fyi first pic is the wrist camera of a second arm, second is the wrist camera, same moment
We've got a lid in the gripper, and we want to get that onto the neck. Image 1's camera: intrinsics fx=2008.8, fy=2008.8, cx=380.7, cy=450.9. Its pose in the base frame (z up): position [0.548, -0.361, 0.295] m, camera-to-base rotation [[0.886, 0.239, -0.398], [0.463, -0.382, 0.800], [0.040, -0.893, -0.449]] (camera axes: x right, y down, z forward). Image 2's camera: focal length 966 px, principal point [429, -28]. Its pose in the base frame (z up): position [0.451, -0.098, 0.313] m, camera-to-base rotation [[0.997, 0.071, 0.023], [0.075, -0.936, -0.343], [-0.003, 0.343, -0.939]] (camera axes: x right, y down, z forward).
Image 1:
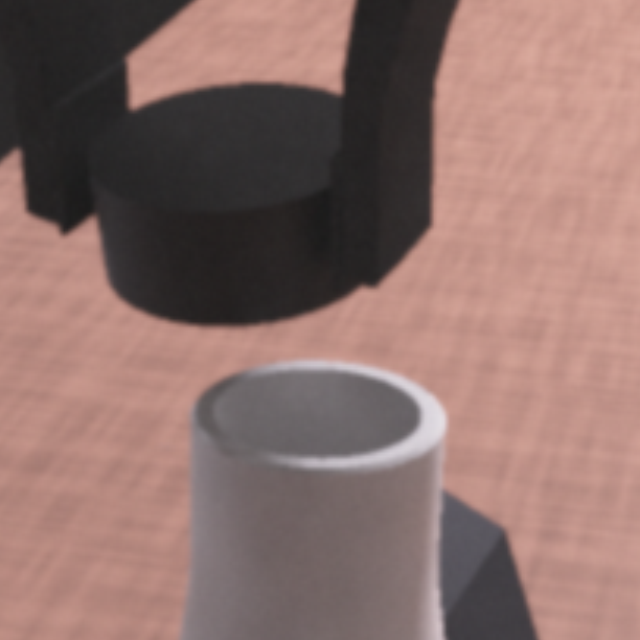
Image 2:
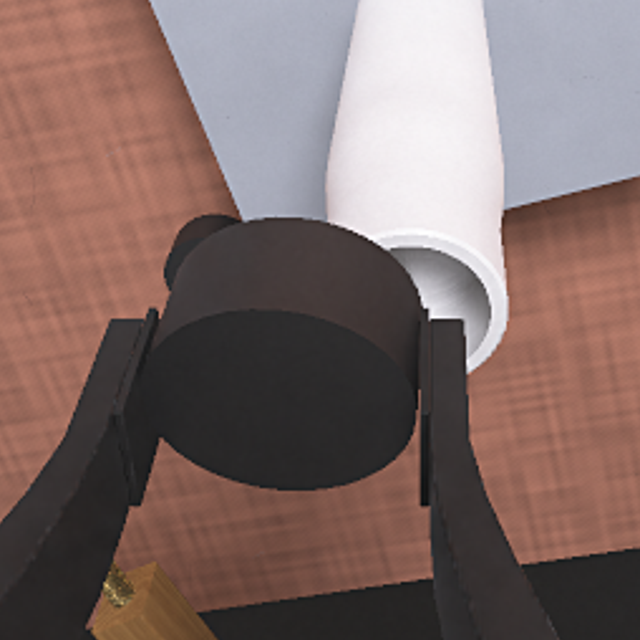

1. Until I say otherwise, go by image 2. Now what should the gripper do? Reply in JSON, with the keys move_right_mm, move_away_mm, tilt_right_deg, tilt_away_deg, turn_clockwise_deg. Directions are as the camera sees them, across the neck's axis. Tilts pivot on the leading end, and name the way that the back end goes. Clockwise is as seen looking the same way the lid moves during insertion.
{"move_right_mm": 15.0, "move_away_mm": 8.7, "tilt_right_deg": 1, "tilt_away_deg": -10, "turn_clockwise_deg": 0}
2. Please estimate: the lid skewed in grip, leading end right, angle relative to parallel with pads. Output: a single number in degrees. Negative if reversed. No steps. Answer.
3
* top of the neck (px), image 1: [318, 411]
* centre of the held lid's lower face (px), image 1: [246, 256]
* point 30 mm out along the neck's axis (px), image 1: [325, 142]
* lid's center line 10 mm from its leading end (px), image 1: [237, 175]
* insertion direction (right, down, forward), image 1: [-0.04, 0.89, 0.45]
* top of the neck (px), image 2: [411, 313]
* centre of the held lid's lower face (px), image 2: [298, 308]
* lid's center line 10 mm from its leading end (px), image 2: [284, 377]
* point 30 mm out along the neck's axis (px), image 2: [405, 495]
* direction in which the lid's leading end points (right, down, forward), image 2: [0.05, -0.49, 0.87]
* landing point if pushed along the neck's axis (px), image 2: [309, 251]
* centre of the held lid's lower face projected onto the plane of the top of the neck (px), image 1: [245, 351]
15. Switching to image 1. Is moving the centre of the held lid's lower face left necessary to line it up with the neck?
no
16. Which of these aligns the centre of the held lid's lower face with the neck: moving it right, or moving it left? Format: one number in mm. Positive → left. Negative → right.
-8.1
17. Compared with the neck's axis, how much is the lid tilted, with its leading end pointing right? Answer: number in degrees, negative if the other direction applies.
6
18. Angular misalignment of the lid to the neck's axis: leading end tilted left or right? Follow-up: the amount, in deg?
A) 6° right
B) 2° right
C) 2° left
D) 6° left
A
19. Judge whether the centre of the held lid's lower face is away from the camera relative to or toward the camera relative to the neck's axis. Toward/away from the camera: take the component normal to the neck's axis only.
away
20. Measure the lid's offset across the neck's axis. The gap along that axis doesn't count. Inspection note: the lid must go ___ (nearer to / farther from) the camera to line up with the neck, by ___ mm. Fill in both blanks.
Nearer to, 15.3 mm
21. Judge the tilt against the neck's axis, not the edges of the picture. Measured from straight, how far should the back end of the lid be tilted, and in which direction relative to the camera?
8°, away from the camera
